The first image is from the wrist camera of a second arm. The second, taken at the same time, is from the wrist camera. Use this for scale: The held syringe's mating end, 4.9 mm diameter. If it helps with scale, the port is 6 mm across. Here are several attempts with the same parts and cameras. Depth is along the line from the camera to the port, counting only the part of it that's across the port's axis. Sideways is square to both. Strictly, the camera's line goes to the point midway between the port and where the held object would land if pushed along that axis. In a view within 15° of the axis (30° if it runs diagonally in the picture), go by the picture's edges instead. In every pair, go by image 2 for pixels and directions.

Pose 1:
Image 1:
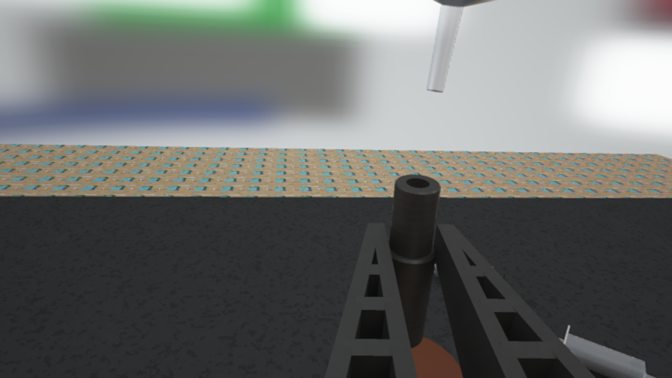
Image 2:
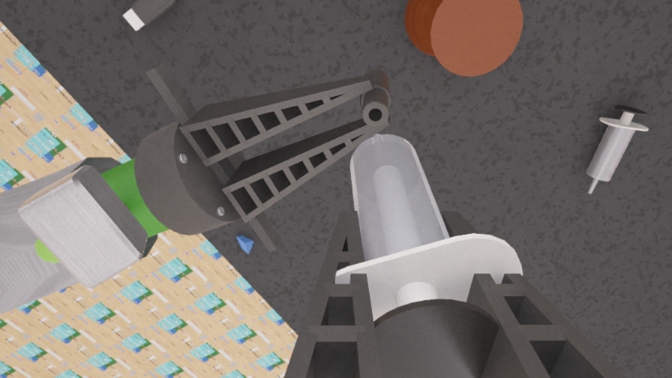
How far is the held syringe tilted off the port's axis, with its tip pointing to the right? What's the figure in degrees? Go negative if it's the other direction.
-6
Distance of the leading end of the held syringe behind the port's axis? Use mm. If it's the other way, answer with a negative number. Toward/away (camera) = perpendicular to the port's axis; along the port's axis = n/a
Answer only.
1.1
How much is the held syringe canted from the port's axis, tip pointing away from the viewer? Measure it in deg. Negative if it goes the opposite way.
-3
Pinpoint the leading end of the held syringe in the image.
[377, 138]
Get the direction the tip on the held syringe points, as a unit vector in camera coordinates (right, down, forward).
[-0.02, -0.54, 0.84]

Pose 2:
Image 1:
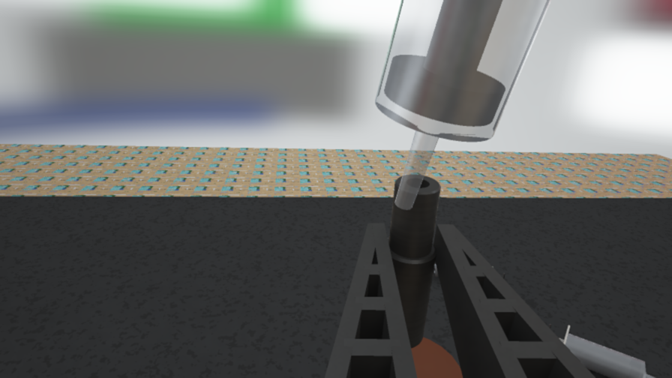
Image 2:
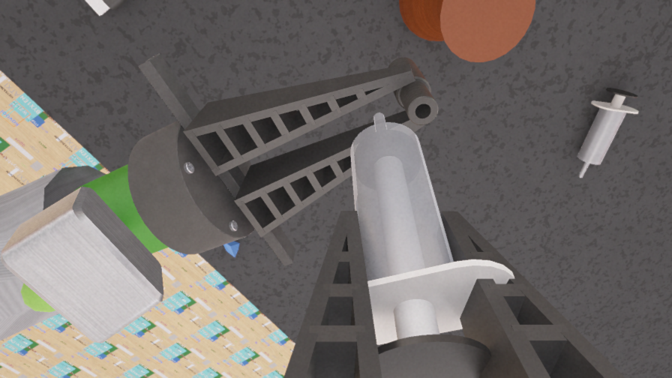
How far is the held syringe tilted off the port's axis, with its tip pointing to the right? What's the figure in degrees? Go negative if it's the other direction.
5
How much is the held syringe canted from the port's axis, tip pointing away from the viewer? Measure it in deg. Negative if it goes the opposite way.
-10
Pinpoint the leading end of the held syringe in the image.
[378, 117]
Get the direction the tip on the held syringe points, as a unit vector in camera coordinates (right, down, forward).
[-0.02, -0.68, 0.73]

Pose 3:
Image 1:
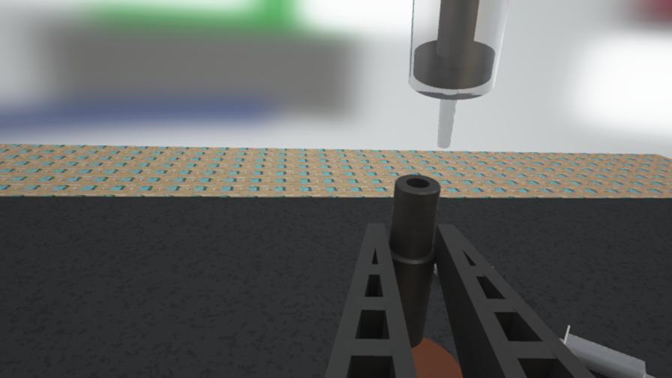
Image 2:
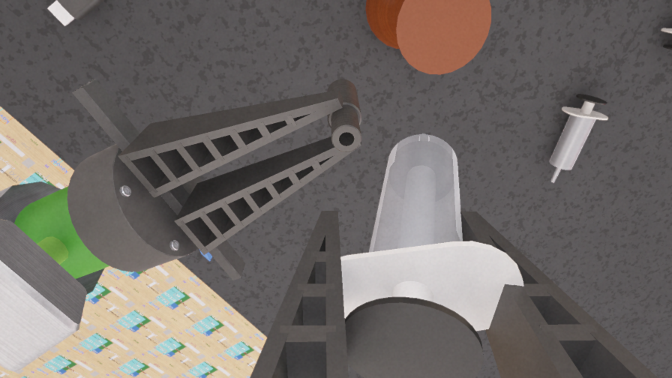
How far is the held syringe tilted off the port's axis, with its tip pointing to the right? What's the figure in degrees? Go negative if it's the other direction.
13
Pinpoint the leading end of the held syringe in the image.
[424, 138]
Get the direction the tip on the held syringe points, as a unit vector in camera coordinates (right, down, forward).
[0.20, -0.54, 0.82]

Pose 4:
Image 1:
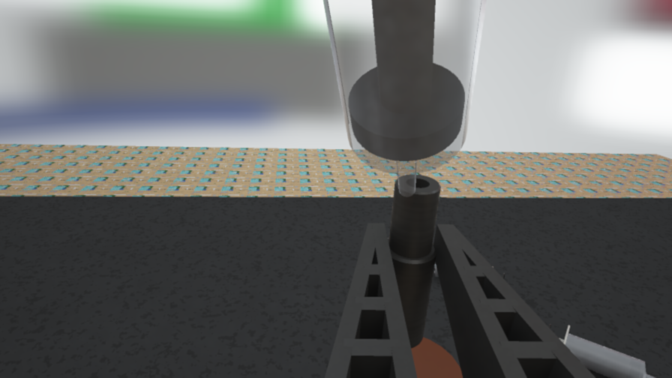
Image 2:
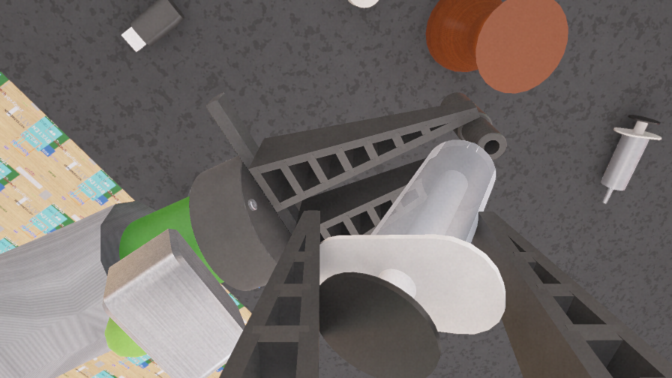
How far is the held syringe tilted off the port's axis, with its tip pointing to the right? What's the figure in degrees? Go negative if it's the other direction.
23
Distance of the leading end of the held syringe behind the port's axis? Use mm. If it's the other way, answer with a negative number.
-5.7
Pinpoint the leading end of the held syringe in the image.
[472, 147]
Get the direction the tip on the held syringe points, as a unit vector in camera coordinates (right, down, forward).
[0.46, -0.47, 0.75]

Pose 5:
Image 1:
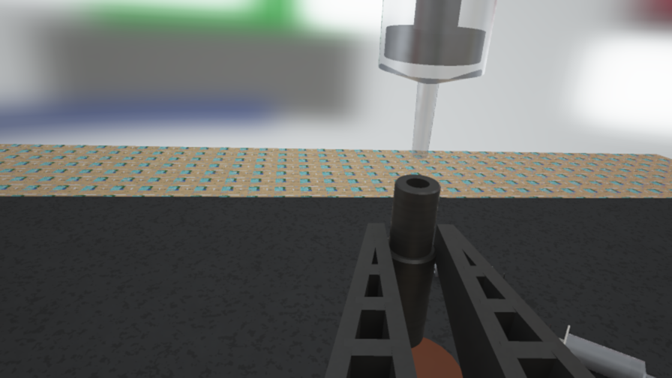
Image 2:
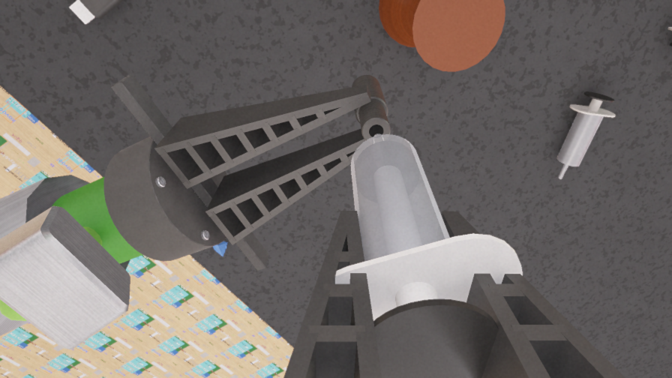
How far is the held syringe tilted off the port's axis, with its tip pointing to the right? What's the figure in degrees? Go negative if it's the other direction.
0
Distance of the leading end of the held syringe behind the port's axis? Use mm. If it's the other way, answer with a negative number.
-0.4
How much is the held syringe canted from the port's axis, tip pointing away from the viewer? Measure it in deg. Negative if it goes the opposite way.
0
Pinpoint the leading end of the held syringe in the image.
[378, 138]
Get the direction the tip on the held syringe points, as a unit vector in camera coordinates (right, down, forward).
[-0.02, -0.54, 0.84]
